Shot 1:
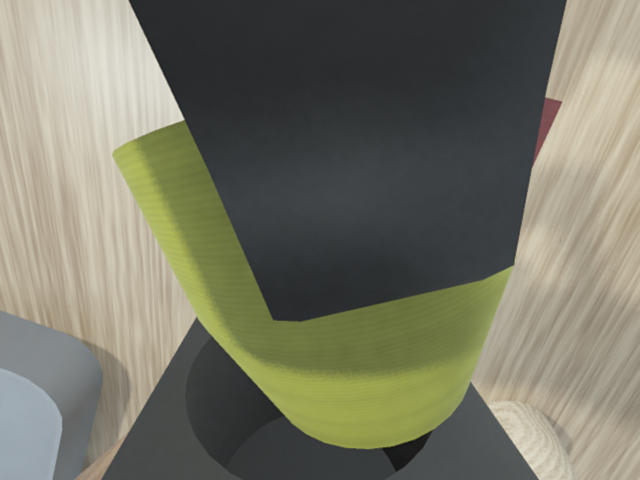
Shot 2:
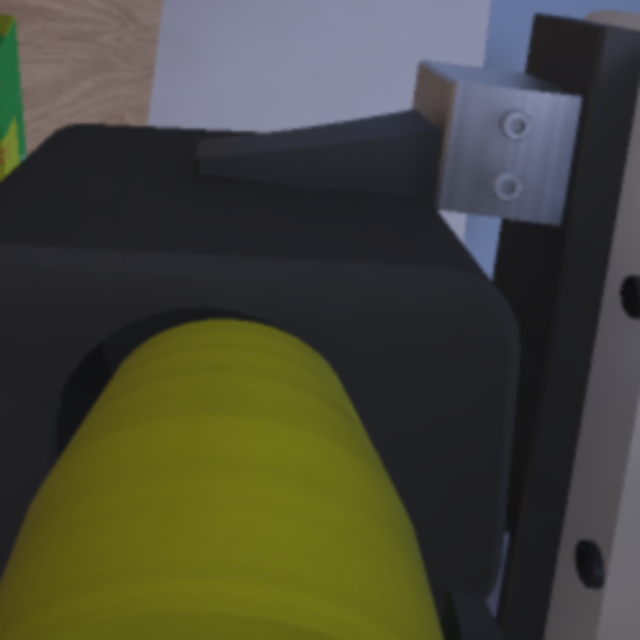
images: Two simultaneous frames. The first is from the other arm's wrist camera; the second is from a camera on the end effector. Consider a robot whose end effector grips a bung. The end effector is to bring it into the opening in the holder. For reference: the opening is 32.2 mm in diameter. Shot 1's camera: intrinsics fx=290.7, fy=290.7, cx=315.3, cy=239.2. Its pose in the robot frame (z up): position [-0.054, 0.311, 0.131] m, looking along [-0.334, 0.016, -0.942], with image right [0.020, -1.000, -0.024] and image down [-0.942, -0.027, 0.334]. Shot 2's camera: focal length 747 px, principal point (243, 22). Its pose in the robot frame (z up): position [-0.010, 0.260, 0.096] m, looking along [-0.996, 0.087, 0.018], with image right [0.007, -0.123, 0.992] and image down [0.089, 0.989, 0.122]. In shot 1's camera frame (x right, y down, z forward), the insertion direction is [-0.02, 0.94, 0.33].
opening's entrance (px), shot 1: (313, 360)
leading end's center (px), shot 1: (364, 352)
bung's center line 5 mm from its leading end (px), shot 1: (357, 319)
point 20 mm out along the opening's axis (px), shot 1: (316, 218)
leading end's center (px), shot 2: (226, 418)
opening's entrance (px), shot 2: (201, 457)
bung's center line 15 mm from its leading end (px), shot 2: (218, 575)
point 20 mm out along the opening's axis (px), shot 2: (187, 631)
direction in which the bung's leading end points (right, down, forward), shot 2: [0.02, -0.33, 0.94]
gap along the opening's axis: 3 mm
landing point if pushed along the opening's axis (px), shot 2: (227, 399)
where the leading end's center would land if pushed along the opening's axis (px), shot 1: (362, 372)
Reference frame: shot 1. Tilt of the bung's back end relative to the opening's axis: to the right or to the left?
left
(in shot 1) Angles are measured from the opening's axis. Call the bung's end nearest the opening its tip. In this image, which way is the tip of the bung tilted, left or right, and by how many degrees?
Right, 14 degrees
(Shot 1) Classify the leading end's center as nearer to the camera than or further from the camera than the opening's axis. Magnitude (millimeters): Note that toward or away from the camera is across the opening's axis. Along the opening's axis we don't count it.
nearer, 1 mm
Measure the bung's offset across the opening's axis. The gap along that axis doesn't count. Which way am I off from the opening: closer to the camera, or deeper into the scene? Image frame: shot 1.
Closer to the camera.
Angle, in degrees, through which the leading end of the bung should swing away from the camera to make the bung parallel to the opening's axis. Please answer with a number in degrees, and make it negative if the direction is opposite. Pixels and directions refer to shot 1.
-2
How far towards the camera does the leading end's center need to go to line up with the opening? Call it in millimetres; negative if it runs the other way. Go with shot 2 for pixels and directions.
-6
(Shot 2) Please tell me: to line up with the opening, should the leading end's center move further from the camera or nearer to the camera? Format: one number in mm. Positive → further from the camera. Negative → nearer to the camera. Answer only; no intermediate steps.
6
